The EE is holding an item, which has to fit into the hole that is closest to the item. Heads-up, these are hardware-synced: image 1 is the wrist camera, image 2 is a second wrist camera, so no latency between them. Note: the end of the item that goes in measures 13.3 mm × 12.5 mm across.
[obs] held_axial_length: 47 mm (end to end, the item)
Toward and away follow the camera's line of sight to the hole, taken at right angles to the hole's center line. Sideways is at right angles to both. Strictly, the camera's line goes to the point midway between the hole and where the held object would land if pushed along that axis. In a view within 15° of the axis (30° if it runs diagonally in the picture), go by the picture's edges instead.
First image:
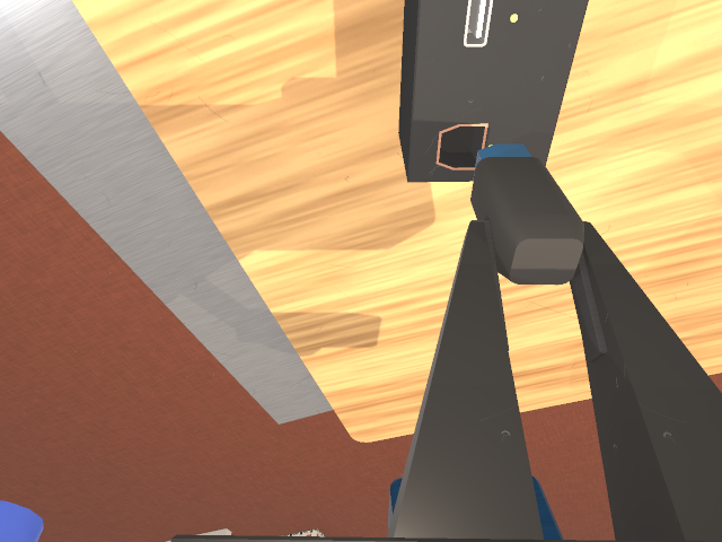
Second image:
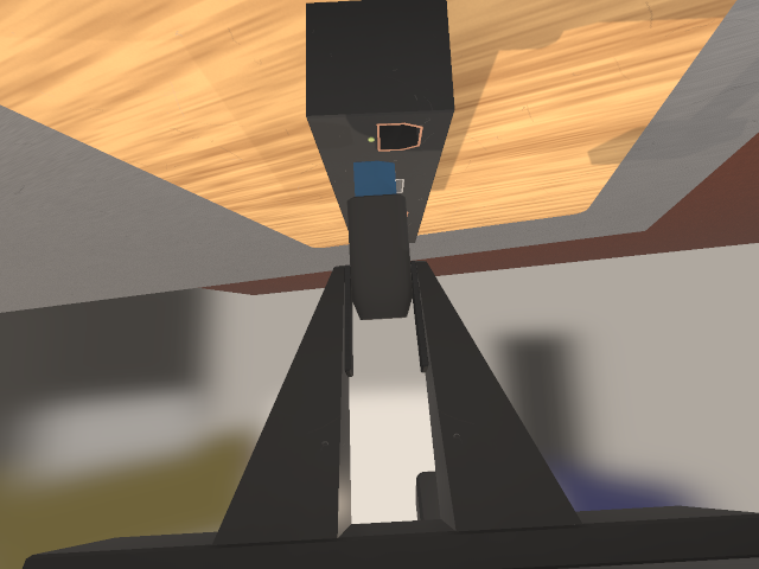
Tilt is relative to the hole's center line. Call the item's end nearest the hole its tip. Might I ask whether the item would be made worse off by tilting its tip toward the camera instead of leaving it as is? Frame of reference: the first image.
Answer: No

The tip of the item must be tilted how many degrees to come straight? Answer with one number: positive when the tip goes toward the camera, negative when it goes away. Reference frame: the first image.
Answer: +3°

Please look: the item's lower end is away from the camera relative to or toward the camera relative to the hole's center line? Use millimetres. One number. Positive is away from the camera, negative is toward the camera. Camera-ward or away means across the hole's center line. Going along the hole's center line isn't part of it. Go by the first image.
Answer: 4.5

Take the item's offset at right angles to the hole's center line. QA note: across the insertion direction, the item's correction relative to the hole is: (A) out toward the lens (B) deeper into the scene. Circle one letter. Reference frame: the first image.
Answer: A

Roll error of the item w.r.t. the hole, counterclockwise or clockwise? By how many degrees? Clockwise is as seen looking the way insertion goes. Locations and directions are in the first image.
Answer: 0°

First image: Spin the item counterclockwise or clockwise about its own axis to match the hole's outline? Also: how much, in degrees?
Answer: 0°
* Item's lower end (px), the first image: (496, 165)
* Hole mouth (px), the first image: (460, 147)
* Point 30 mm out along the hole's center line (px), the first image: (481, 198)
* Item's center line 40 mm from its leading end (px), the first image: (535, 242)
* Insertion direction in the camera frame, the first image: [-0.02, -0.63, 0.77]
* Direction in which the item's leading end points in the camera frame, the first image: [0.01, -0.60, 0.80]
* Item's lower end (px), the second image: (374, 170)
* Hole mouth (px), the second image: (399, 137)
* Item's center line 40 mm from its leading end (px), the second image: (382, 294)
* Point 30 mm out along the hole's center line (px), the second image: (403, 225)
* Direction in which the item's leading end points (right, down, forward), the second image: [-0.06, -0.99, 0.12]
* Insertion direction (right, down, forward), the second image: [-0.03, -0.99, 0.16]
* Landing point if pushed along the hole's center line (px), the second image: (373, 138)
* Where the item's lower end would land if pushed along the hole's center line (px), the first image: (488, 148)
